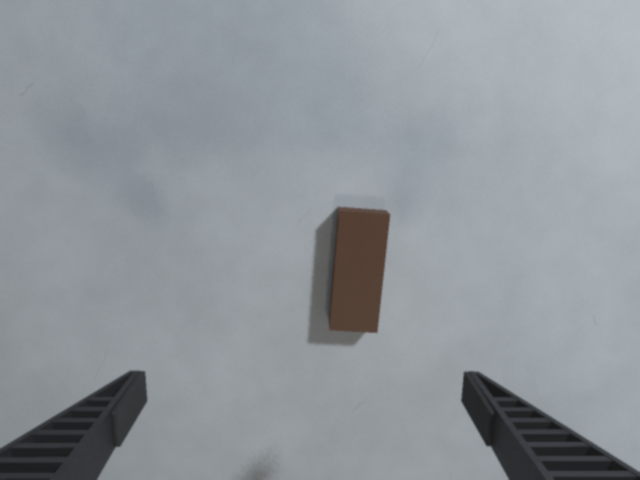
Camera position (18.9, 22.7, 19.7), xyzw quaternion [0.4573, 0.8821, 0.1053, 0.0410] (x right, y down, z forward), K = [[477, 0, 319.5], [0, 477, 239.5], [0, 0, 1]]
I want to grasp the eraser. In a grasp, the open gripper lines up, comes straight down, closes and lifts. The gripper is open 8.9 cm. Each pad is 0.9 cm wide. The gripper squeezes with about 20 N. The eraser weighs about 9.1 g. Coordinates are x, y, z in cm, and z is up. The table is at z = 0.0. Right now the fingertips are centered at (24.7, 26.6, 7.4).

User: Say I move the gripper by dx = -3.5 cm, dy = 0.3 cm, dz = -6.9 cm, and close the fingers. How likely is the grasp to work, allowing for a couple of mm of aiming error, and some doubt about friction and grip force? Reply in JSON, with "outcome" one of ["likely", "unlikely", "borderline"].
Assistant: {"outcome": "likely"}
